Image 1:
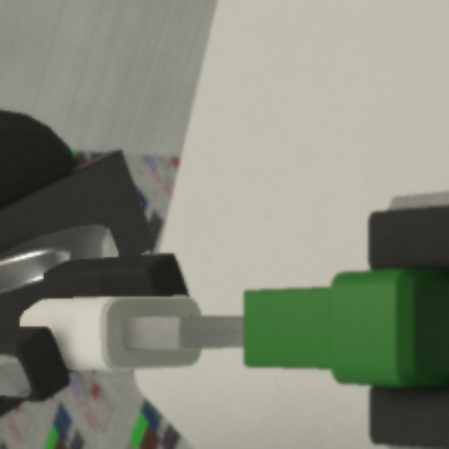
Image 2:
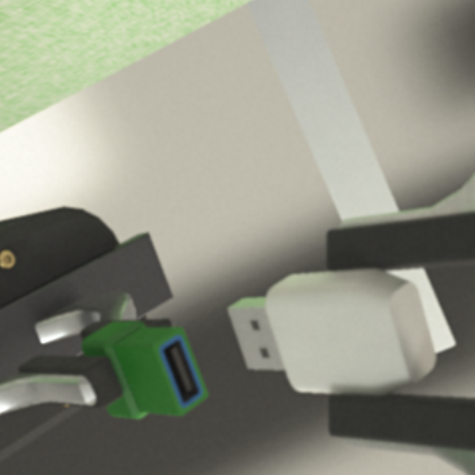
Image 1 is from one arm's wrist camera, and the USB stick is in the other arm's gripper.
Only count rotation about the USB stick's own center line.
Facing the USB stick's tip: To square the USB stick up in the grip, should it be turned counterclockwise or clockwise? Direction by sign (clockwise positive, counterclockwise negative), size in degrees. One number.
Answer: -24.8

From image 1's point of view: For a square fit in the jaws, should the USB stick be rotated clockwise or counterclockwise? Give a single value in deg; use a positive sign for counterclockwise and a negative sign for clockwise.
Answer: 24.8

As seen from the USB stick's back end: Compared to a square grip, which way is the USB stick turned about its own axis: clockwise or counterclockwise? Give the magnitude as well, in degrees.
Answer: Counterclockwise, 24.8°
